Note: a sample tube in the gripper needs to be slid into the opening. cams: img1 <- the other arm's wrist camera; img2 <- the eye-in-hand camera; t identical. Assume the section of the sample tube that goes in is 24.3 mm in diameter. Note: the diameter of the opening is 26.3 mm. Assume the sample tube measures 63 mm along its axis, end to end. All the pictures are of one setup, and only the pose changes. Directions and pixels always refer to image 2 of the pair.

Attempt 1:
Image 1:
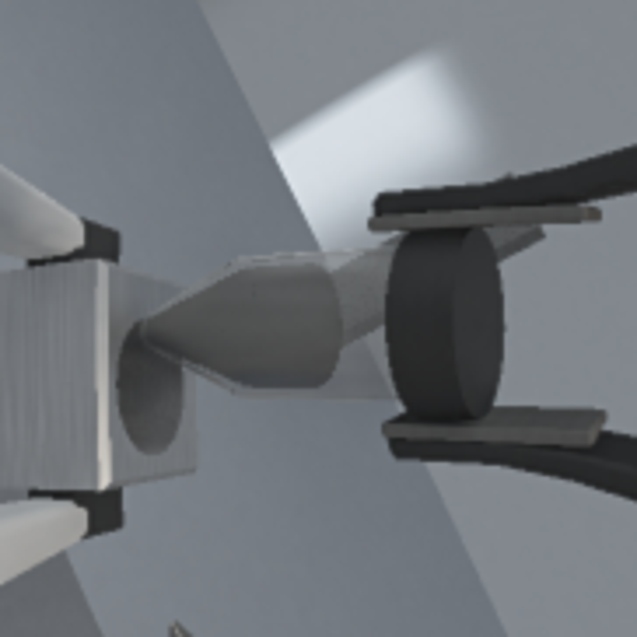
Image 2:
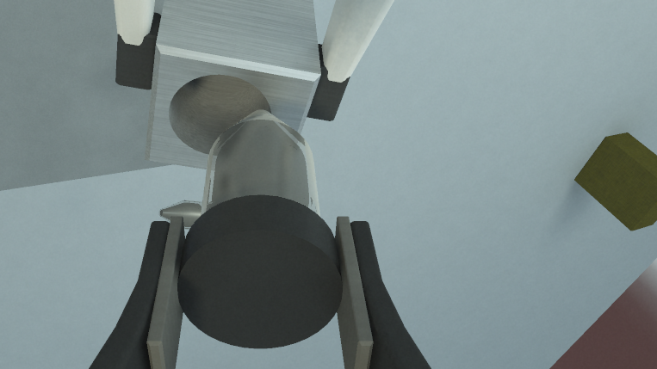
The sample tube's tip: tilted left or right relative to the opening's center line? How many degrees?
Right, 0.8°
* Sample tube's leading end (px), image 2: (261, 120)
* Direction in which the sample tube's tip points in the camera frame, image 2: [0.00, -0.63, 0.78]

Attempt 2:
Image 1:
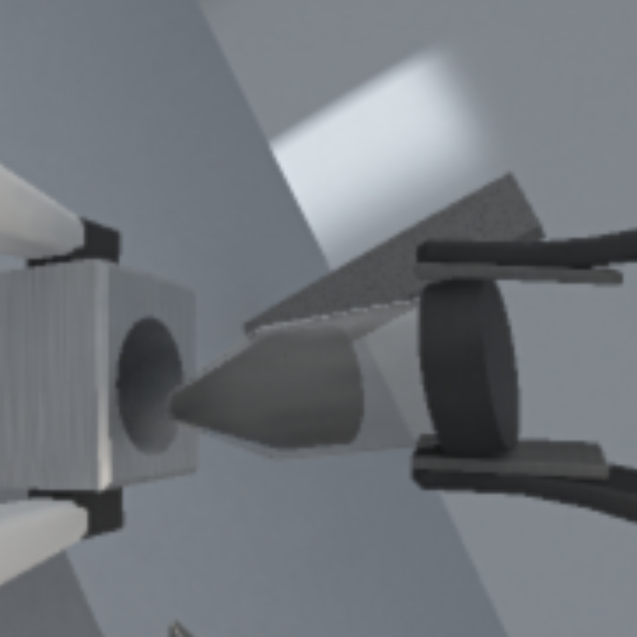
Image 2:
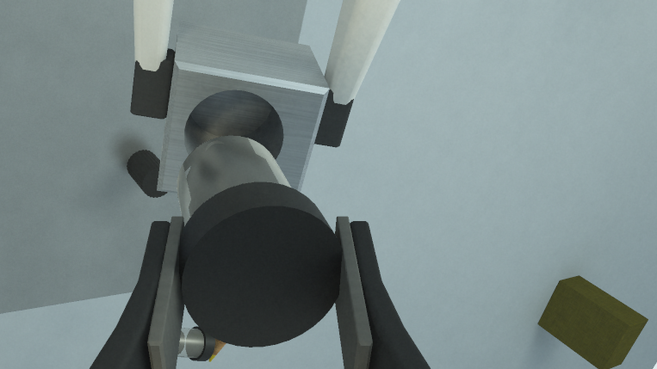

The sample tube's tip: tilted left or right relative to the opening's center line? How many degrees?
Left, 7.0°
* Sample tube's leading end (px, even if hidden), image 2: (216, 151)
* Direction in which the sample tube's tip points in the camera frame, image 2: [-0.20, -0.47, 0.86]

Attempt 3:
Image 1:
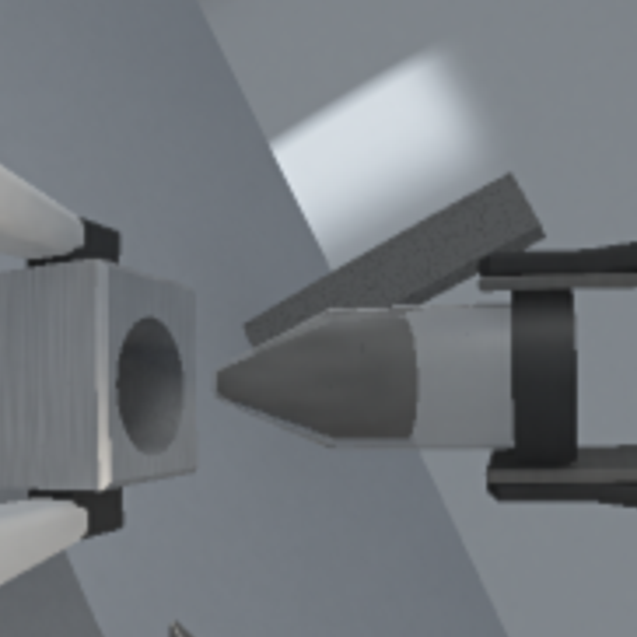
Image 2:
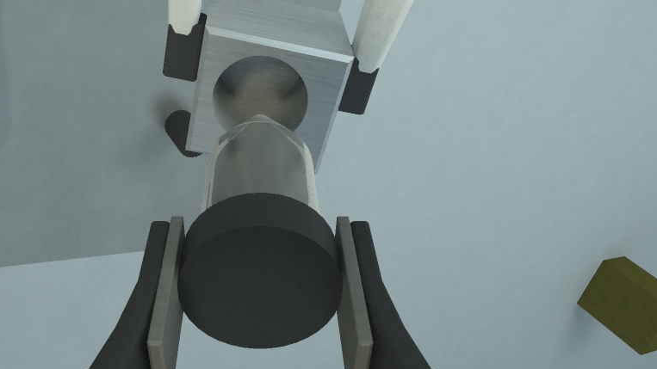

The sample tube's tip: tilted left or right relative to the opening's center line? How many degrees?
0.0°
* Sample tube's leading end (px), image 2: (260, 125)
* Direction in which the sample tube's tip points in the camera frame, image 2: [0.00, -0.60, 0.80]
